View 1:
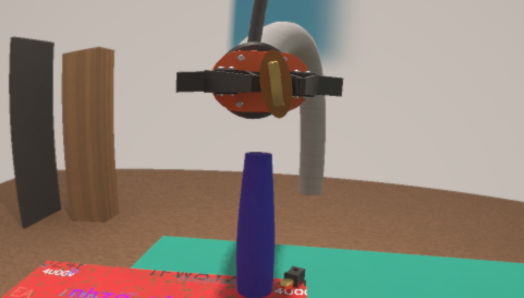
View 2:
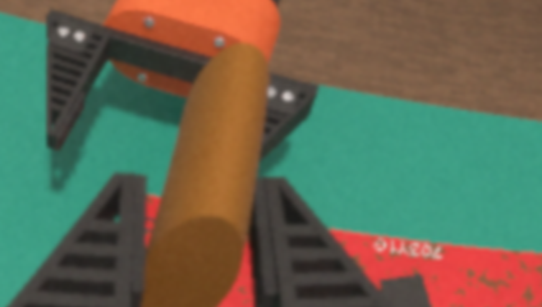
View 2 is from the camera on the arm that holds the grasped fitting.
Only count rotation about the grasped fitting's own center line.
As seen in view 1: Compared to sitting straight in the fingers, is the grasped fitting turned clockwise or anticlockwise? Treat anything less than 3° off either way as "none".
anticlockwise
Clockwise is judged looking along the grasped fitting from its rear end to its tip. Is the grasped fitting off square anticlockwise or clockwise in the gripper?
clockwise
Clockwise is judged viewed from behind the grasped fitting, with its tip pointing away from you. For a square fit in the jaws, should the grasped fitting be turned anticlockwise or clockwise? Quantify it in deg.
anticlockwise, 10°
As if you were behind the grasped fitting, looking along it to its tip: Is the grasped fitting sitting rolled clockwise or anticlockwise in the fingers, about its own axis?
clockwise
